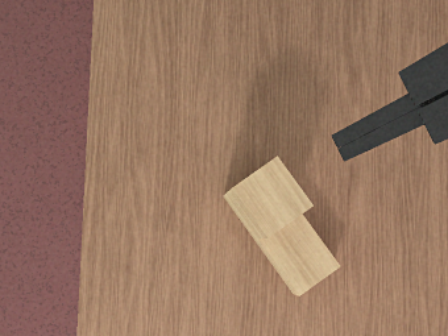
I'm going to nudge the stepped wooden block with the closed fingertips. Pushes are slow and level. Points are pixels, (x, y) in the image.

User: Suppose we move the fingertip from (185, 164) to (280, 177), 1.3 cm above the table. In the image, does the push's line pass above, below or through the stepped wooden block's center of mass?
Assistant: Above it

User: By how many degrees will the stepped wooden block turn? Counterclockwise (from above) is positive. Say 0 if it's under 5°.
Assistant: -42
